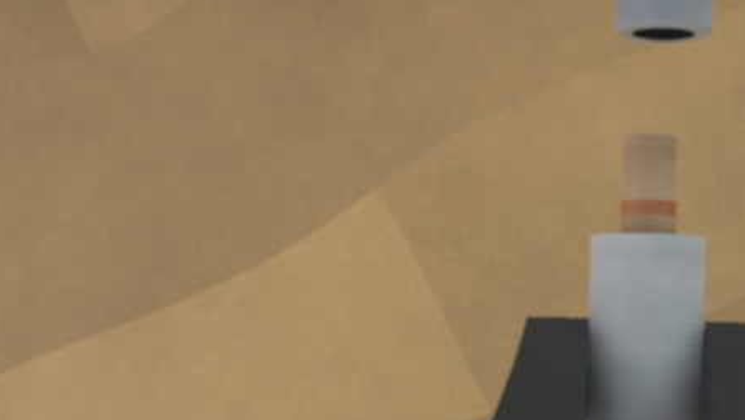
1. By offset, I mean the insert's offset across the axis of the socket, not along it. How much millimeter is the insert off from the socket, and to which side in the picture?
0.9 mm to the left
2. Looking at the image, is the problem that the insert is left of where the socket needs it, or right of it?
It's left of it.
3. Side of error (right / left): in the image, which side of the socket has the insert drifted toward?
Left
